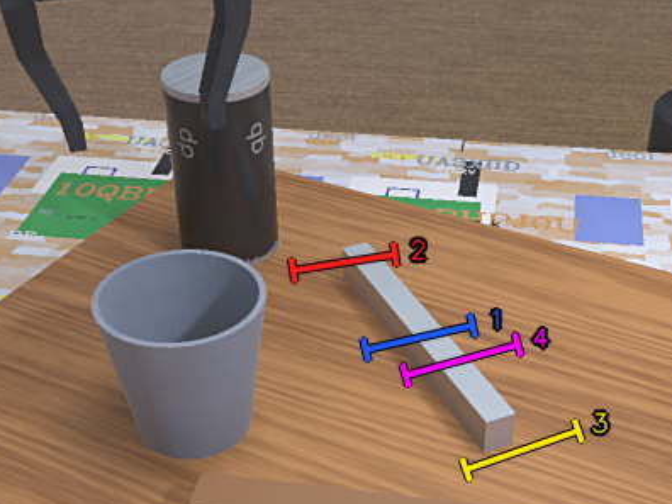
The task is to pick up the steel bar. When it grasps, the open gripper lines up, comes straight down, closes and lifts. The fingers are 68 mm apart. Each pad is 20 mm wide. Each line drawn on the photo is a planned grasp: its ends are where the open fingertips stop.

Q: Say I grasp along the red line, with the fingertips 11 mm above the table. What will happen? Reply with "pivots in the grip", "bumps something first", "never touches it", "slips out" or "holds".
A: pivots in the grip
